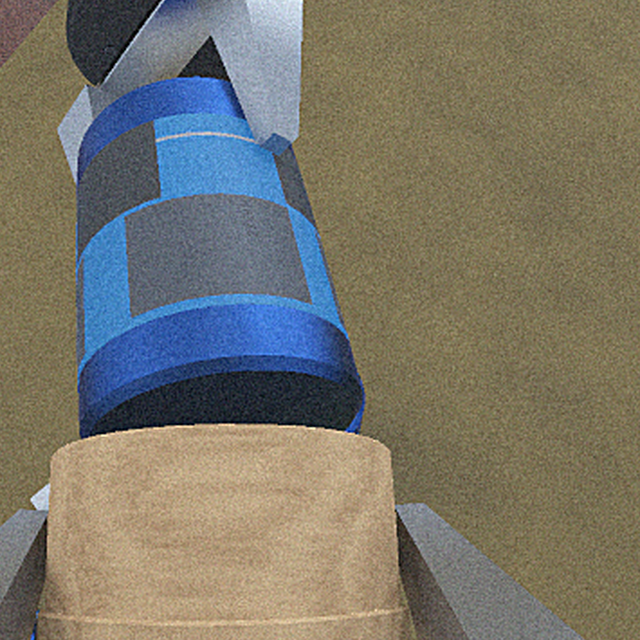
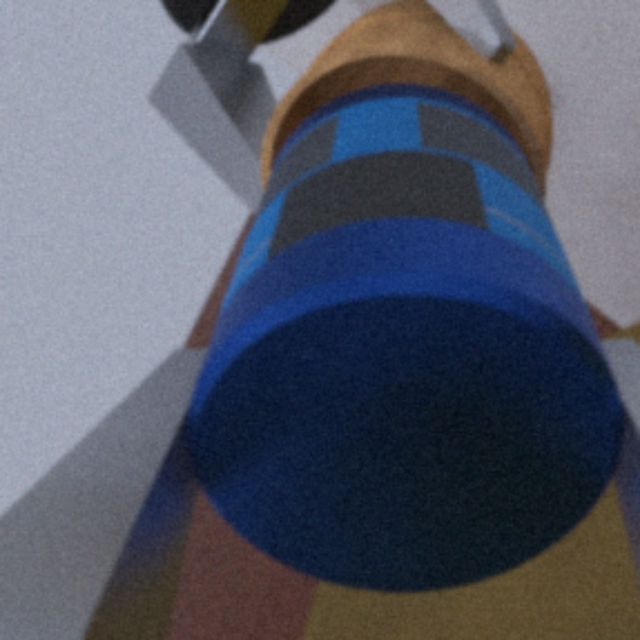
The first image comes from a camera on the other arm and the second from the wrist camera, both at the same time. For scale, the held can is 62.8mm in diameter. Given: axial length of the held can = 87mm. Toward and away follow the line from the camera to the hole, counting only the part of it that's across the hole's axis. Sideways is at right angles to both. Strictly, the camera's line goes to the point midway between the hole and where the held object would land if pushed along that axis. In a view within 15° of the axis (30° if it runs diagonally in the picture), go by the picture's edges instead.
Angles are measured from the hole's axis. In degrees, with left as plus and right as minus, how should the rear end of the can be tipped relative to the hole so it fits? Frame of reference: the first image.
-7°

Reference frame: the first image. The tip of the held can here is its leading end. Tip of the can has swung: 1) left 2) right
2

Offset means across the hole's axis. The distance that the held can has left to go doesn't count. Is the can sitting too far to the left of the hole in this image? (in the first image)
No

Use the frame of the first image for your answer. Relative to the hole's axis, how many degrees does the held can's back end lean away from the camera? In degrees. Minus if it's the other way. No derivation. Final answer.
8

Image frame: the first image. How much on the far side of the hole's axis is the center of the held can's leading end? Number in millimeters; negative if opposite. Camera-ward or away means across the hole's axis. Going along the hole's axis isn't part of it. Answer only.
3

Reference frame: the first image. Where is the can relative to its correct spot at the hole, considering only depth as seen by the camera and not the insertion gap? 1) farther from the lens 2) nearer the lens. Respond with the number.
1

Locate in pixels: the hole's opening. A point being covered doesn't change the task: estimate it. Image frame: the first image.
(220, 467)

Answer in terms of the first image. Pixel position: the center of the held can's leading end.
(224, 435)

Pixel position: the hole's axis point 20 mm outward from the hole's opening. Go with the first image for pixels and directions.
(219, 378)

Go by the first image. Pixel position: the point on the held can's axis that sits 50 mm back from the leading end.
(198, 256)

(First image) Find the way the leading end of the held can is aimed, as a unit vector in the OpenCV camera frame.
[0.12, 0.83, -0.54]

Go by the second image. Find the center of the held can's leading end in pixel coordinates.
(400, 209)

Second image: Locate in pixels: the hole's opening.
(399, 186)

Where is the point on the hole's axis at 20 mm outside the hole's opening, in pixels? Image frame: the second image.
(383, 222)

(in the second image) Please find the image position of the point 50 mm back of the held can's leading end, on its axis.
(403, 326)

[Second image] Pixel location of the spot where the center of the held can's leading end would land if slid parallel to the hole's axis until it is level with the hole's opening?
(406, 195)

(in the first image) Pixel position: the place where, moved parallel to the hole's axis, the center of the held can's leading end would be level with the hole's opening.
(225, 469)
